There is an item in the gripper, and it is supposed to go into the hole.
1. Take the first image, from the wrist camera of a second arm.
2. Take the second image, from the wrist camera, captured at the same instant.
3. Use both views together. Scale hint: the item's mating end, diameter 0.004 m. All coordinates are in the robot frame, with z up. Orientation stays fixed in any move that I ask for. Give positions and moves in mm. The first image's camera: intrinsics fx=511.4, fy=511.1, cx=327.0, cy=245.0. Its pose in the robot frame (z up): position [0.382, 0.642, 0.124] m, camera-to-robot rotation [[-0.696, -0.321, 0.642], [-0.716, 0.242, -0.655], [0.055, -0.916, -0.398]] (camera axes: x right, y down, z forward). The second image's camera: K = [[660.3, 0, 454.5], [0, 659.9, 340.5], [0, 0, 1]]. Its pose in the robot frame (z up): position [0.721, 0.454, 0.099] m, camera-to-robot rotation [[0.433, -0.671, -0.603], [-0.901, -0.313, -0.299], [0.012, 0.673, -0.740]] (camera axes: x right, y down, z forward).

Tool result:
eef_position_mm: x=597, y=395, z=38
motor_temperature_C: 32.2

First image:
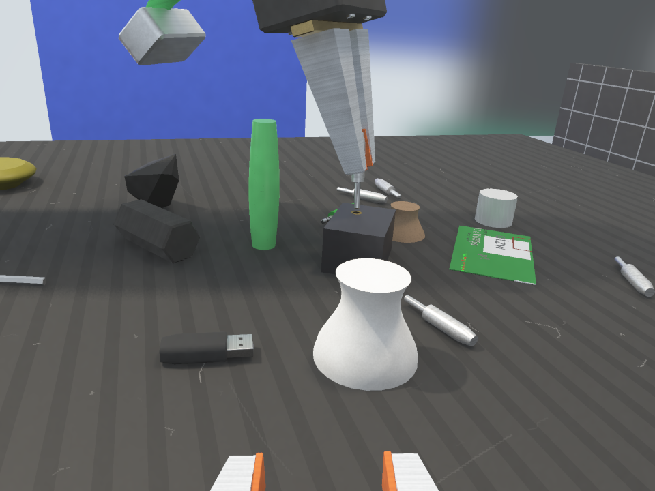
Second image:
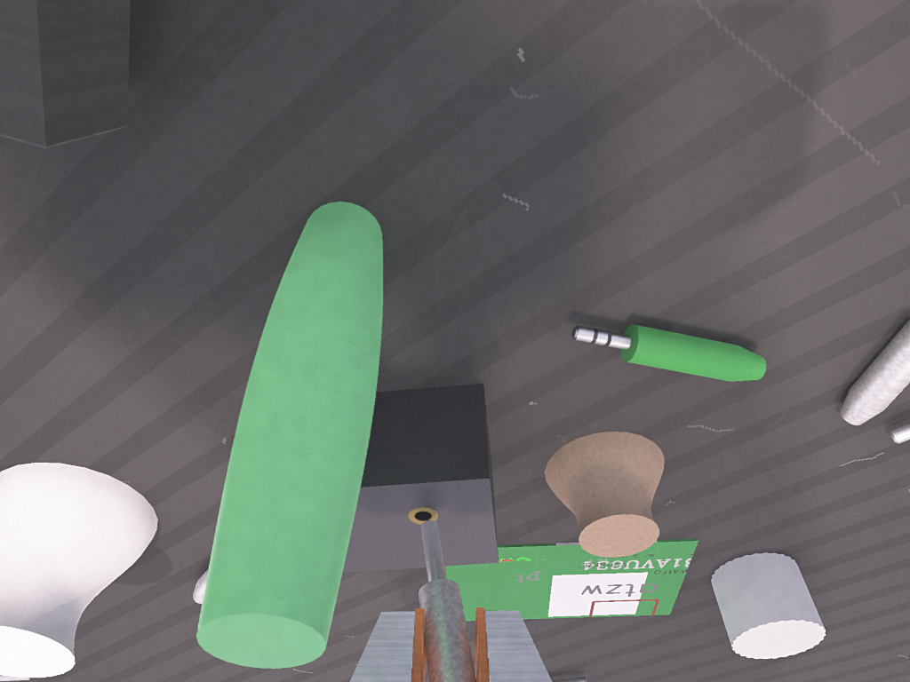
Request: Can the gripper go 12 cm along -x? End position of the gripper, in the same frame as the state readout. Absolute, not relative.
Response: x=477, y=395, z=38
